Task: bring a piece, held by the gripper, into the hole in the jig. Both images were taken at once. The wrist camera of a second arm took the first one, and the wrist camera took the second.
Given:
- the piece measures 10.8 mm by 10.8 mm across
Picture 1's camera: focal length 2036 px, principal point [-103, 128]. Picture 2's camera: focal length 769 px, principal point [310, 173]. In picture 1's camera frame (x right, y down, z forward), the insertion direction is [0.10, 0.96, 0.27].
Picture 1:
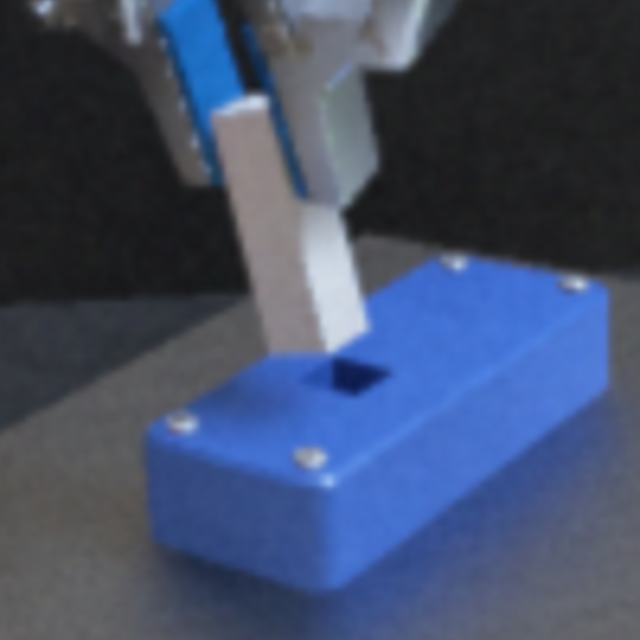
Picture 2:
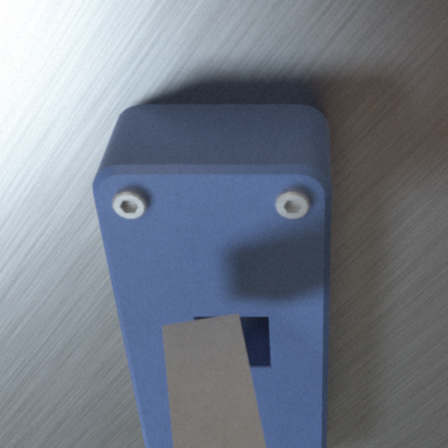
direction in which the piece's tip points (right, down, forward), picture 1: [0.26, 0.96, 0.11]
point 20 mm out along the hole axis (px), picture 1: [338, 256]
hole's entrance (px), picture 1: [344, 375]
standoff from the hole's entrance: 10.0 mm
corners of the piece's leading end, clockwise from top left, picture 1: [270, 355], [310, 332], [367, 330], [328, 354]
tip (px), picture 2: [203, 344]
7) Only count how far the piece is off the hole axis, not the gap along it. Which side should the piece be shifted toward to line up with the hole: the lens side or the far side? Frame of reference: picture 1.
the far side
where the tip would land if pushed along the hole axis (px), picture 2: [210, 295]
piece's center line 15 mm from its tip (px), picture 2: [216, 430]
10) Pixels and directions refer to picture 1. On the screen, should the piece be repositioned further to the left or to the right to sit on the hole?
It should be repositioned further to the right.
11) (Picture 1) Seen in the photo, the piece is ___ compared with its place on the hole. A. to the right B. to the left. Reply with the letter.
B
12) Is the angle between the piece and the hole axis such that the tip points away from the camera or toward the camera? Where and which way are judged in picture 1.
toward
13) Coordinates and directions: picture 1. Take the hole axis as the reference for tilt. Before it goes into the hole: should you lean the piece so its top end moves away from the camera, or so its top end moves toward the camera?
toward
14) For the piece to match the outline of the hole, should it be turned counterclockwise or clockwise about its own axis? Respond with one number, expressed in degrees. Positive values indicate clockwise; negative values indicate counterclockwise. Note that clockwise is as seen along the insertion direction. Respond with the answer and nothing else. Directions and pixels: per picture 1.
0
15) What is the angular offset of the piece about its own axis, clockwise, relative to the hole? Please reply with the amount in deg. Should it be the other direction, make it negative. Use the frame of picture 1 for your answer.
0
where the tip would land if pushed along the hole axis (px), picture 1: [322, 403]
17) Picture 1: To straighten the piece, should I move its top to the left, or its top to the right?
Top to the right
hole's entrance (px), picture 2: [233, 343]
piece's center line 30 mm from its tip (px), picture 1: [272, 154]
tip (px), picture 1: [319, 343]
